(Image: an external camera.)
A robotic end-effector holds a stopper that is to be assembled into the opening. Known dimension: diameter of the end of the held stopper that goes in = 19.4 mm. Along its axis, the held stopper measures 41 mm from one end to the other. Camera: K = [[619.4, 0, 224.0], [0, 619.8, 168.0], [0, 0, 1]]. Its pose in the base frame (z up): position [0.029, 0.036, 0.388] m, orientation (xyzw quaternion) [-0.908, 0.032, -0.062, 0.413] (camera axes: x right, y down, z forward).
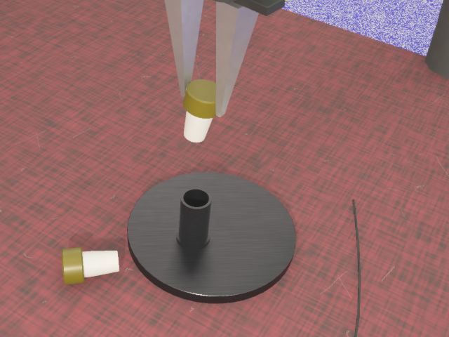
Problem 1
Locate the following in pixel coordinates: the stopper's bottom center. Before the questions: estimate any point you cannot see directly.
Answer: (194, 135)
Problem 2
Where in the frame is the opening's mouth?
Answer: (196, 198)
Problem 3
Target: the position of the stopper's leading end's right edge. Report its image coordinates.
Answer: (205, 137)
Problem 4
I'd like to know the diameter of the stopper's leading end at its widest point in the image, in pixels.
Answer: 22
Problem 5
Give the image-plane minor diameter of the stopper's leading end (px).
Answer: 14
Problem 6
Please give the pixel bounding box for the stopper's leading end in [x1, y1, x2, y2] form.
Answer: [183, 127, 205, 142]
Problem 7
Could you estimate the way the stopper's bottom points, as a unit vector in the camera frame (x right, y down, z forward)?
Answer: [-0.23, 0.71, 0.67]
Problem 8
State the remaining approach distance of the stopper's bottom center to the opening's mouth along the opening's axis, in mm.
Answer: 52.6 mm
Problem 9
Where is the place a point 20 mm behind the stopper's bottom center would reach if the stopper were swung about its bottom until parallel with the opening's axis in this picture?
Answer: (195, 112)
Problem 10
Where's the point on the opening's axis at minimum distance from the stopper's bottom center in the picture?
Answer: (200, 145)
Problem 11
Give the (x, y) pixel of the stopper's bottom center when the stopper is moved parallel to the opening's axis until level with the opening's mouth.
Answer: (190, 187)
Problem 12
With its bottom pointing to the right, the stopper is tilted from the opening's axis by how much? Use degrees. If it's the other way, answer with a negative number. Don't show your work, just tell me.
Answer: -8.1
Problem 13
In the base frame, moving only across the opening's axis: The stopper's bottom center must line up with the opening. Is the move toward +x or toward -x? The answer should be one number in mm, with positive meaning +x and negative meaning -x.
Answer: 3.5
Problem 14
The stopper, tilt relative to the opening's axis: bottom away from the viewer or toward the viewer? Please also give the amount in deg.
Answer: 2.1 degrees away
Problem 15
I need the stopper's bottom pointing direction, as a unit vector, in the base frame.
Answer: [-0.14, 0.05, -0.99]
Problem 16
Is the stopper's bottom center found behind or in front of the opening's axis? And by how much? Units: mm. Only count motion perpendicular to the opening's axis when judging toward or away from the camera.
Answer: 11.5 mm behind
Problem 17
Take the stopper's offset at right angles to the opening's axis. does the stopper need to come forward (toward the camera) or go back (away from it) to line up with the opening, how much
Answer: forward, 11.5 mm
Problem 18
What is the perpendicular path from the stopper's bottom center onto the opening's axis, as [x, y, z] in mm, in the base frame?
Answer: [3.5, -12.1, 0.0]
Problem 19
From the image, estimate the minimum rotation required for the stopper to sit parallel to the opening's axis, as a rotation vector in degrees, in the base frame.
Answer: [-3, -8, 0]
